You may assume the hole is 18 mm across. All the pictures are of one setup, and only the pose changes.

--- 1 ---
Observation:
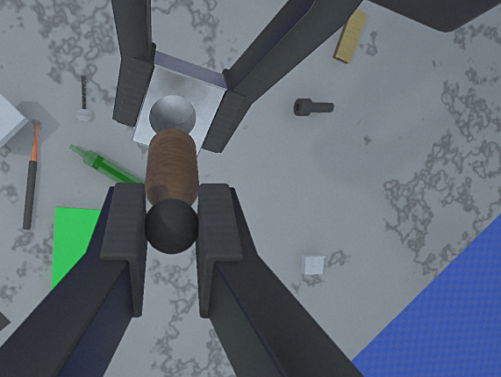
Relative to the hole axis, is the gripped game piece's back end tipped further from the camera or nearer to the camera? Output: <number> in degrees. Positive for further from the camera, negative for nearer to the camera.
0.0
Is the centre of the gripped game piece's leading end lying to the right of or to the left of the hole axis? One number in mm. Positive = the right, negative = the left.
0
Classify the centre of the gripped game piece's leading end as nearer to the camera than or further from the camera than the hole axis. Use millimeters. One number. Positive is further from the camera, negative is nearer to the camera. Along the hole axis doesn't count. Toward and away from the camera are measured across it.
0
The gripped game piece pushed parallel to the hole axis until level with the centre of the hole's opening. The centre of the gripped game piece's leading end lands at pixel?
(172, 118)

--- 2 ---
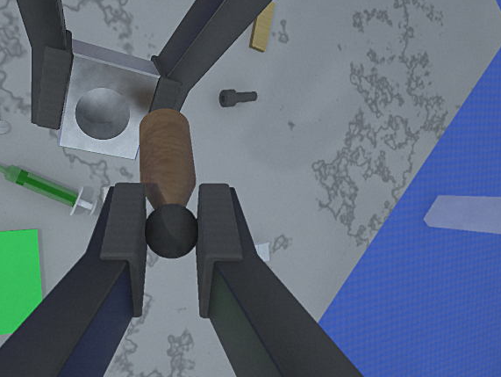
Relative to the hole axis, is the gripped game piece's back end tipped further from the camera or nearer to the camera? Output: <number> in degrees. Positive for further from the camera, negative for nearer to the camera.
13.6
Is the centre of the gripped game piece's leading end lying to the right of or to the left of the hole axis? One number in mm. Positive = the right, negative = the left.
18
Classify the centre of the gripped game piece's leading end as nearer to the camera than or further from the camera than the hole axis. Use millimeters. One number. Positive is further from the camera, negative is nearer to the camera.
5
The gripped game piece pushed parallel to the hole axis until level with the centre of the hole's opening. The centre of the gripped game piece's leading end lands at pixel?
(157, 112)

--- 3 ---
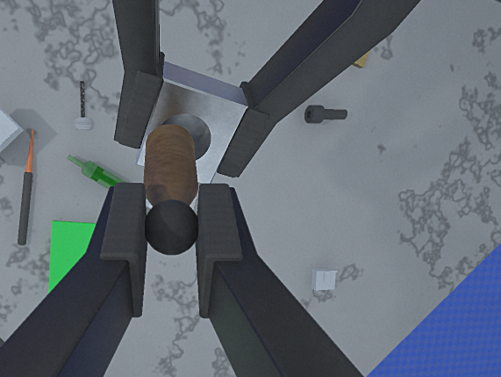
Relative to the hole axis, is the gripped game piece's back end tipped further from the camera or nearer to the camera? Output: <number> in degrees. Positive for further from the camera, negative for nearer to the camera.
3.0
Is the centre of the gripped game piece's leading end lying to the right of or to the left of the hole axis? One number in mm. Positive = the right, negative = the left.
-5
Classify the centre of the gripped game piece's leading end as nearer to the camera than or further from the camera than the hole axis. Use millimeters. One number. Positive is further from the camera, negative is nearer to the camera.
2
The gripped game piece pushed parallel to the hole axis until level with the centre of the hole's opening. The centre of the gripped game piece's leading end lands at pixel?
(169, 144)

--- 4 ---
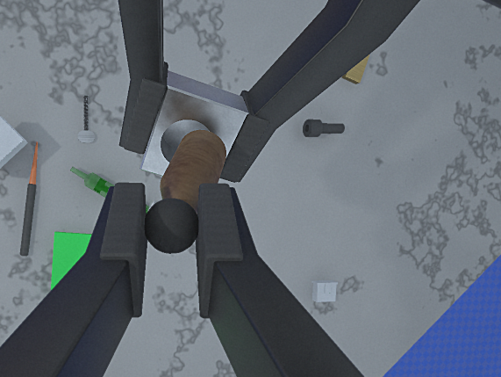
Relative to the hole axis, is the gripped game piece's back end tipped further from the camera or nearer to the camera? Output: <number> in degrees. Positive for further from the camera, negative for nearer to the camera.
0.7
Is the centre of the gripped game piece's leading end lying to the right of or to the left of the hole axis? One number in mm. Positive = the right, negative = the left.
5
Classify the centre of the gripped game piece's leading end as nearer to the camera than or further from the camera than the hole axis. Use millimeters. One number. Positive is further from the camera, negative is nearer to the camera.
1
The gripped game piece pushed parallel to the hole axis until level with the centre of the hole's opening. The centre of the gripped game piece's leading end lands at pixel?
(202, 145)
